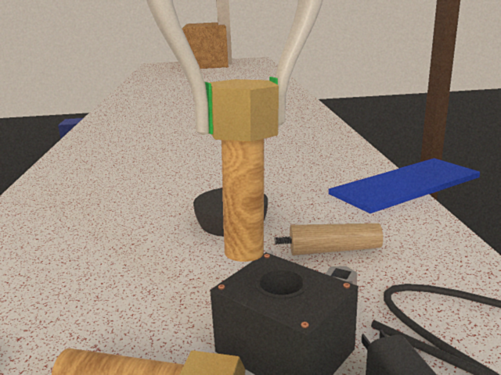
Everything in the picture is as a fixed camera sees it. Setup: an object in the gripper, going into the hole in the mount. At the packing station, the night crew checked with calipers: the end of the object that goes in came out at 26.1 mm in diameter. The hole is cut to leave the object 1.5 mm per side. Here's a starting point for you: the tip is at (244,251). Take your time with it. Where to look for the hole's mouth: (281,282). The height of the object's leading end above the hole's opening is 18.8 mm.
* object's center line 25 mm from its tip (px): (243,217)
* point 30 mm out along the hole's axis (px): (280,241)
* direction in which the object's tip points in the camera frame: [0.01, 0.94, 0.35]
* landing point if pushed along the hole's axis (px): (245,276)

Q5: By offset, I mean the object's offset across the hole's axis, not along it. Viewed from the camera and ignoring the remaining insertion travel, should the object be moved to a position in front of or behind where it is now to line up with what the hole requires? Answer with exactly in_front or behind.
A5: in_front

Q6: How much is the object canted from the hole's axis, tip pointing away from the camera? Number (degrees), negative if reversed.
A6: -1.3

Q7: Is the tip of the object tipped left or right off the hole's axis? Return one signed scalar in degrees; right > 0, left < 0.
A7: -1.9

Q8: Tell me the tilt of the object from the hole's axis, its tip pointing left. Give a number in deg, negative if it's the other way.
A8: 1.9

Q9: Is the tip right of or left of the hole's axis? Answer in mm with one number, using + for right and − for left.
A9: -24.1

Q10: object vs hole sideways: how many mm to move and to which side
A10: 24.1 mm, right
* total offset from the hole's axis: 25.4 mm
